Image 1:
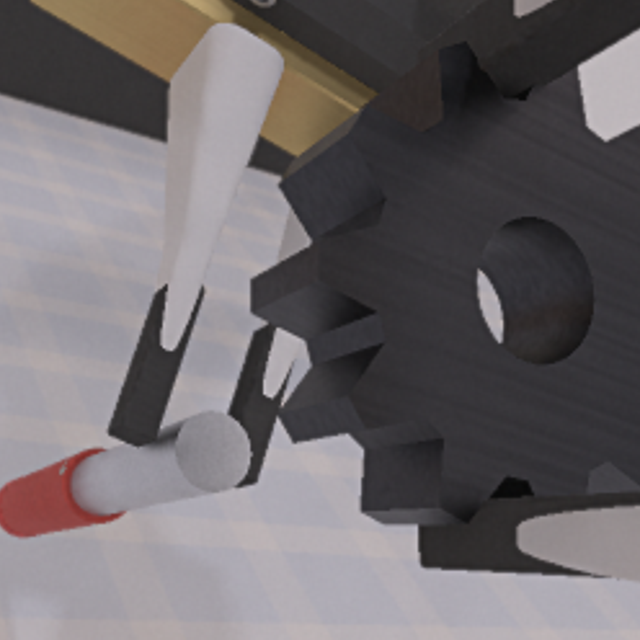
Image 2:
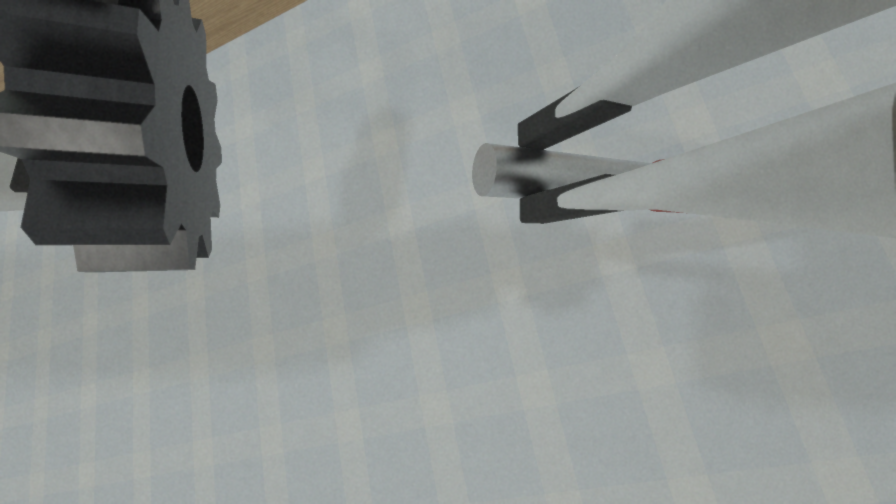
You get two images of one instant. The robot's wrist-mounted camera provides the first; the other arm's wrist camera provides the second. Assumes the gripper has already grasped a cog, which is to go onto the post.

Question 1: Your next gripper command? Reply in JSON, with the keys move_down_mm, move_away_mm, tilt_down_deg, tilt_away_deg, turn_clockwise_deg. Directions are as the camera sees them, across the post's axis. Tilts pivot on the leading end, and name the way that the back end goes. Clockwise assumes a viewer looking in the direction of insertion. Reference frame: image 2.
{"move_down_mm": 2.3, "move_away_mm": 7.2, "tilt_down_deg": -1, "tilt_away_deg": -2, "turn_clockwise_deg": 0}
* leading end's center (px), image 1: [450, 319]
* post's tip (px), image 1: [213, 451]
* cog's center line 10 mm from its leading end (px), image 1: [512, 299]
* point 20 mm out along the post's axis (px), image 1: [271, 434]
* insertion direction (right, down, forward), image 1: [-0.45, 0.07, 0.89]
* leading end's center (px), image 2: [193, 129]
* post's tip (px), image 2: [483, 169]
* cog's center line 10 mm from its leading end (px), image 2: [117, 123]
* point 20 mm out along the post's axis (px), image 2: [404, 162]
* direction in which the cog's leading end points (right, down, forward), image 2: [0.93, -0.01, 0.37]
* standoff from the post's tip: 58.0 mm
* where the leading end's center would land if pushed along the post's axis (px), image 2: [499, 161]
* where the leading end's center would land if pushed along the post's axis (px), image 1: [226, 406]

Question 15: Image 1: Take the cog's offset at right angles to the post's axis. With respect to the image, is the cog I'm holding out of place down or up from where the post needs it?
up
